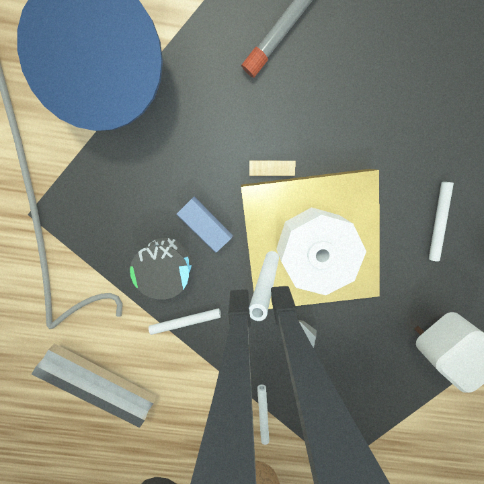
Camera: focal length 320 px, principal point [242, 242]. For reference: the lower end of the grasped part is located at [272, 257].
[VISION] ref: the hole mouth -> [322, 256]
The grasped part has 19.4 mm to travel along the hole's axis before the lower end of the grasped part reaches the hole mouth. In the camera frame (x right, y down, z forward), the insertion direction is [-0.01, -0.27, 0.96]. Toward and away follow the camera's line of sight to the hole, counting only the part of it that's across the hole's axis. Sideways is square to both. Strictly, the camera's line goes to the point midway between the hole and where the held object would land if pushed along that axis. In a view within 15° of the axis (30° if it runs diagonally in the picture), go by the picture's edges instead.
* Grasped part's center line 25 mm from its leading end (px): [267, 275]
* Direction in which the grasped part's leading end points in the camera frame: [0.19, -0.32, 0.93]
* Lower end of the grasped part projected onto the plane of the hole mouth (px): [269, 247]
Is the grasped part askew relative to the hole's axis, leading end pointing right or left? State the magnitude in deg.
11 deg right
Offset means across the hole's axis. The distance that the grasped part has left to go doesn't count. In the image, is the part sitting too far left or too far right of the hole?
Left
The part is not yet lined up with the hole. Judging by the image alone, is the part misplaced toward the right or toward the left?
Toward the left
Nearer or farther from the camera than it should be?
nearer
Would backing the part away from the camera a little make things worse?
No
